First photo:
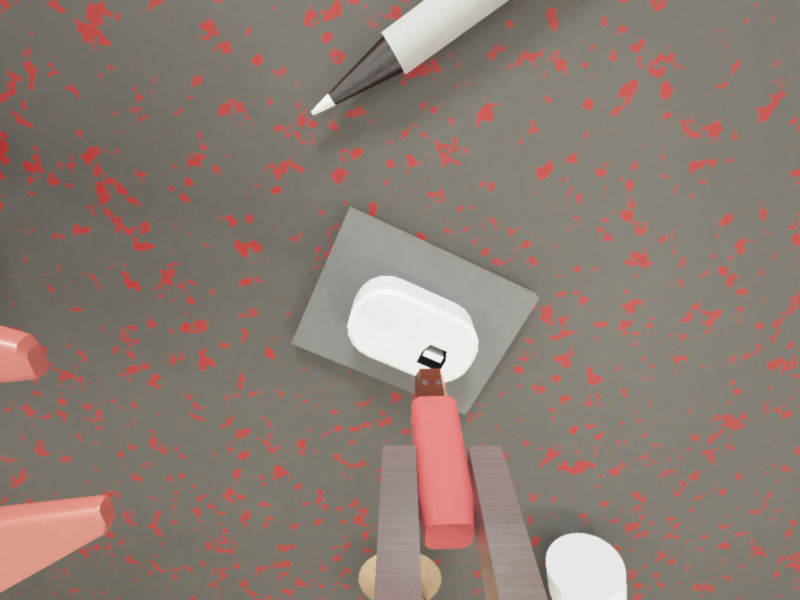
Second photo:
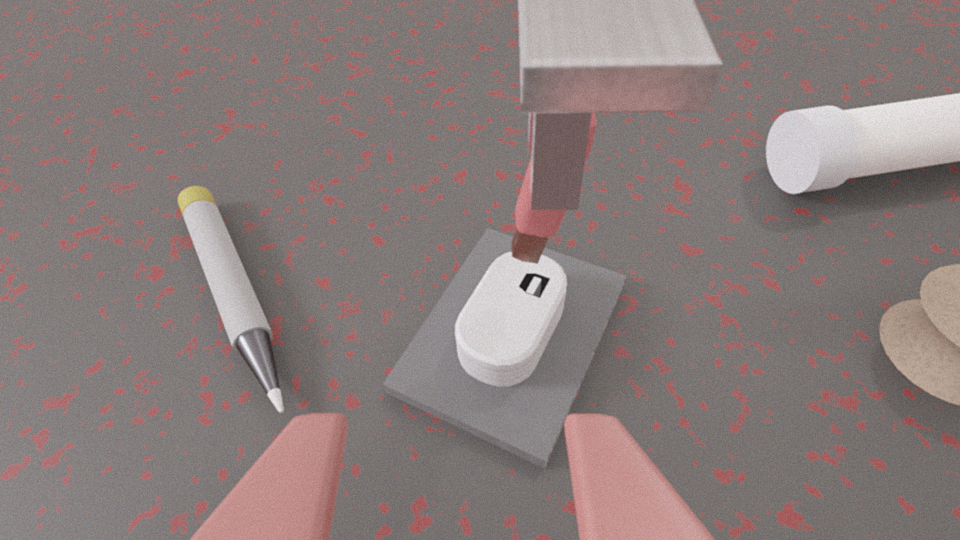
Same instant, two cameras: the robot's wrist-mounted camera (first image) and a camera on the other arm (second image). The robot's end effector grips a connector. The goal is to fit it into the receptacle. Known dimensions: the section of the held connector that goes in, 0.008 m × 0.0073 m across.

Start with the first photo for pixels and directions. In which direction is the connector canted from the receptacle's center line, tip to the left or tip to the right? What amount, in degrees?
left, 0.6°
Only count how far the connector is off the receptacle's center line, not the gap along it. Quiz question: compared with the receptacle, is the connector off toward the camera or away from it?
Toward it
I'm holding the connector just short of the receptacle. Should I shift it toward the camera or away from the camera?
I should shift it away from the camera.
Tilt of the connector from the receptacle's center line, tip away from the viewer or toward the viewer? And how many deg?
toward, 12.6°
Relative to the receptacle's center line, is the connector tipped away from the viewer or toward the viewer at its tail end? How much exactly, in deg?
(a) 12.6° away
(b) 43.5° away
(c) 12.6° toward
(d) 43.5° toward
a
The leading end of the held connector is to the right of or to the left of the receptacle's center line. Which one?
left
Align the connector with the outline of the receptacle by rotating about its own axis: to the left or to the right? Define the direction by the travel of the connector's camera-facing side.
right
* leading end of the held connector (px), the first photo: (429, 377)
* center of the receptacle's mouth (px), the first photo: (433, 357)
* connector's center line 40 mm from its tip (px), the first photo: (446, 511)
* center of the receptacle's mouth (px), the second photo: (533, 283)
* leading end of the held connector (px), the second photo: (524, 252)
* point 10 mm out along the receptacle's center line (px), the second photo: (535, 262)
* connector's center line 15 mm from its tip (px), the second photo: (538, 212)
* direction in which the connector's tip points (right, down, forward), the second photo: [-0.18, 0.64, 0.74]
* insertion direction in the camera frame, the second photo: [0.03, 0.63, 0.78]
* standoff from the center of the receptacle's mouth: 18 mm
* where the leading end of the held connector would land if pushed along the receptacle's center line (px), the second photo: (522, 290)
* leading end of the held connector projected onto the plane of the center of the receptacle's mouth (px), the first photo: (426, 348)
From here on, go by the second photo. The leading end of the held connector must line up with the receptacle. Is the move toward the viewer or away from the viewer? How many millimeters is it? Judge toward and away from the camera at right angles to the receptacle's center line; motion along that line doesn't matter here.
away, 3 mm
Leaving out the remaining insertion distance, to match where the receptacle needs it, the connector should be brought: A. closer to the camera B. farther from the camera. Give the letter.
B
